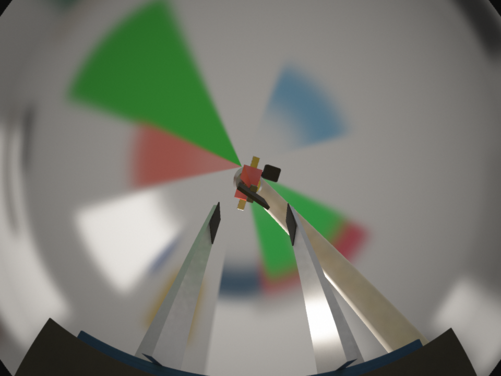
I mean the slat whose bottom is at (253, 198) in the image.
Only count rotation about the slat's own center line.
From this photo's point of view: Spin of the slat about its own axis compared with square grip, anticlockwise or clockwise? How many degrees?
clockwise, 18°

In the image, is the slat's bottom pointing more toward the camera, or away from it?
toward

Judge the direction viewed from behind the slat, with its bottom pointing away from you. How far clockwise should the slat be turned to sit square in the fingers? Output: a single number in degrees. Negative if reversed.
18

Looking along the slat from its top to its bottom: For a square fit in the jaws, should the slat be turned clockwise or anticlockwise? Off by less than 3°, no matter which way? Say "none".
clockwise
